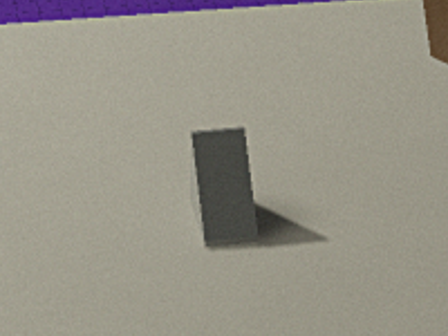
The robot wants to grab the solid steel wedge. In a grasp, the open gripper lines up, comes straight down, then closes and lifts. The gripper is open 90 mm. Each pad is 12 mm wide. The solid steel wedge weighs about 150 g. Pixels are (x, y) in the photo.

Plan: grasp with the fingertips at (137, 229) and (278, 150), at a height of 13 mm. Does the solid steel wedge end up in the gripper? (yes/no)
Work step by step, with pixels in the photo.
Way in: clear.
The fingers overlap it by 25 mm from their tips.
Width at the pads: 32 mm
Once gripped, the pads press on it about 10° from head-on.
Weight: about 150 g
Center of mass: (222, 190), 7 mm horizontally from the middle of where it's gripped
The pads can hold that.
Answer: yes
